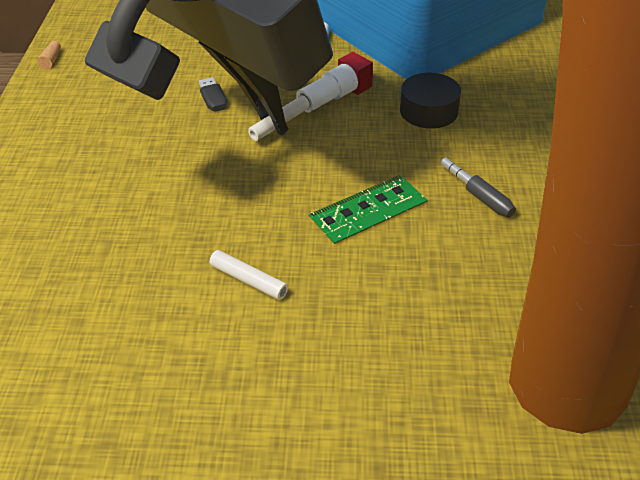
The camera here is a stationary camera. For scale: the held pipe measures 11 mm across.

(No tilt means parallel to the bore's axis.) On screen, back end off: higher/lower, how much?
Lower, 3°
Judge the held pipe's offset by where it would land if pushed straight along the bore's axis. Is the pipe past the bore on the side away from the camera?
No
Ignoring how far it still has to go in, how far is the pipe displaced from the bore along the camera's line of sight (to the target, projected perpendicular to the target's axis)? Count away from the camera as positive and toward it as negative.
-3.6 mm
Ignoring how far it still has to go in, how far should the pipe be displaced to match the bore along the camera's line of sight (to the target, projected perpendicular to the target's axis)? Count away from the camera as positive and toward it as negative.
+3.6 mm
